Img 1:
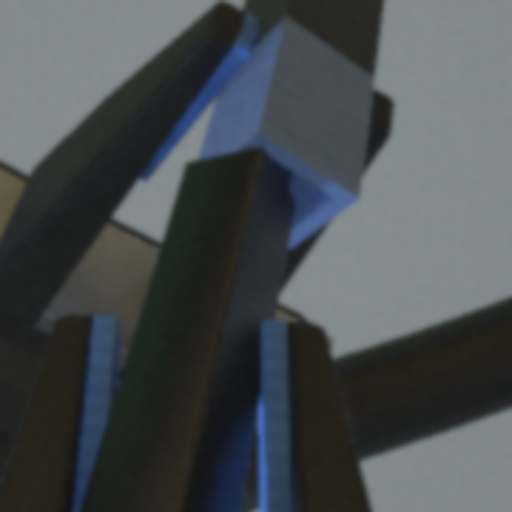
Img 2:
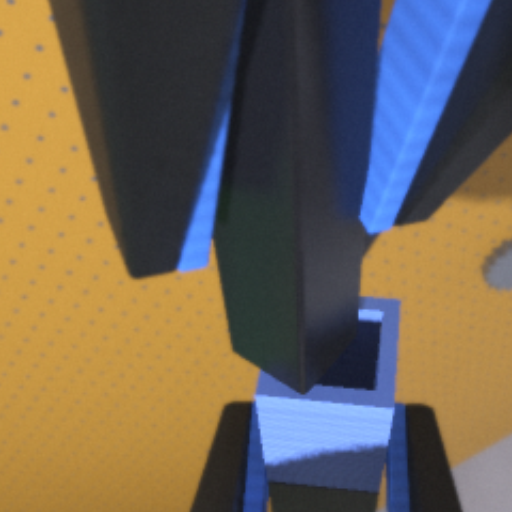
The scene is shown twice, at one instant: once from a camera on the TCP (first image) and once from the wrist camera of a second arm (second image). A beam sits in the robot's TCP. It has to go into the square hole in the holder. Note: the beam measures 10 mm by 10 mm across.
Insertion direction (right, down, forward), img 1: [0.20, -0.73, 0.66]
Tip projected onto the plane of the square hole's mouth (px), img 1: [242, 181]
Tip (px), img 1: [241, 184]
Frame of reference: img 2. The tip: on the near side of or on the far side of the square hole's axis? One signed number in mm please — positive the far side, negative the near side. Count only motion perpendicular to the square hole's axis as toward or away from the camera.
0.2
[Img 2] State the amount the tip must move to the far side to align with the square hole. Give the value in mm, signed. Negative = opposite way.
-0.2
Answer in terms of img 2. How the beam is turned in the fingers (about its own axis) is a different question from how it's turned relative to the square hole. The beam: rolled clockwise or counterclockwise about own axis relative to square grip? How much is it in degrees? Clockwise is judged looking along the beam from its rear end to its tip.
Counterclockwise, 29°
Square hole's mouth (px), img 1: [271, 197]
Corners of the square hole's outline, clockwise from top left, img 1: [209, 196], [261, 151], [335, 198], [279, 239]
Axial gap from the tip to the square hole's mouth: 0.5 mm
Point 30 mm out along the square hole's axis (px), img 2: [337, 111]
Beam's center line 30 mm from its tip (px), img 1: [184, 418]
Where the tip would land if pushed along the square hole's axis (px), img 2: [295, 343]
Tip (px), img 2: [294, 340]
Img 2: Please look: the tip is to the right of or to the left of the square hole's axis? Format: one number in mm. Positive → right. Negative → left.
-4.0
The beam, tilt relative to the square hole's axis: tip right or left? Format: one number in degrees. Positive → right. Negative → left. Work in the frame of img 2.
0
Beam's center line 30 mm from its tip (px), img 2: [283, 103]
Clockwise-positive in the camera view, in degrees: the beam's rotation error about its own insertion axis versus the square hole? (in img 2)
29°
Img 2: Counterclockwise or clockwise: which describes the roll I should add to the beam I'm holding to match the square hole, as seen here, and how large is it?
Counterclockwise, 29°.
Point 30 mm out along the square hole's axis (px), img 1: [221, 430]
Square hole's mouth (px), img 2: [331, 344]
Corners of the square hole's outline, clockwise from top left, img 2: [290, 302], [383, 311], [376, 390], [276, 381]
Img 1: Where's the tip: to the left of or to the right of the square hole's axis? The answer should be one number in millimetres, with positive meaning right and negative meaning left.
-3.6
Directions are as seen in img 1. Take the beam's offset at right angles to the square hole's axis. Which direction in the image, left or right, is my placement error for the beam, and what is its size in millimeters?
Left, 3.6 mm
